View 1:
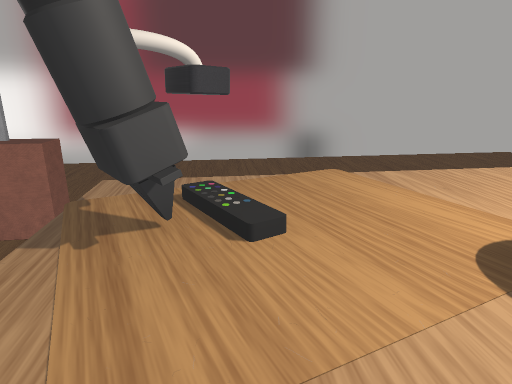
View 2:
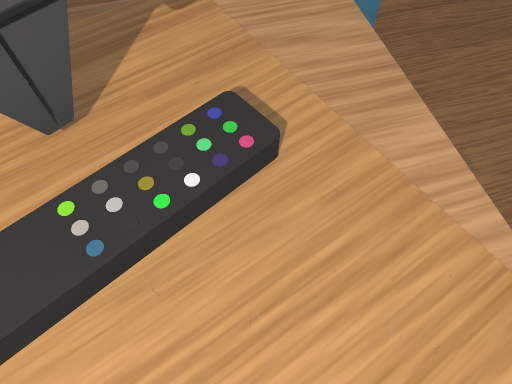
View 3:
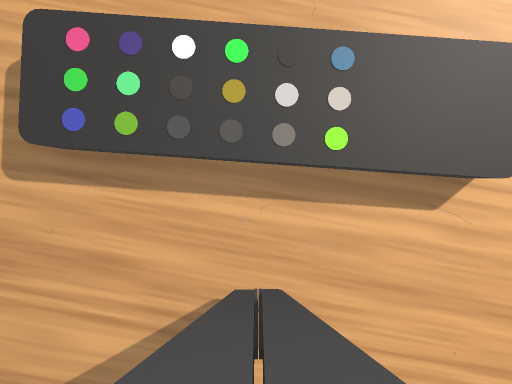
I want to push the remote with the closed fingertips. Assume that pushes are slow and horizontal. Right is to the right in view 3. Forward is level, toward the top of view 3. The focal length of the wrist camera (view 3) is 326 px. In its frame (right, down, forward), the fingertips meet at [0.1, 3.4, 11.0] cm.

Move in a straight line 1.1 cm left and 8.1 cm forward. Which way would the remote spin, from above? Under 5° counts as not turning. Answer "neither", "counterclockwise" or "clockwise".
clockwise

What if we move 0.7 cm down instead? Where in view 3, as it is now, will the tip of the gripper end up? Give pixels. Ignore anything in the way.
[257, 287]
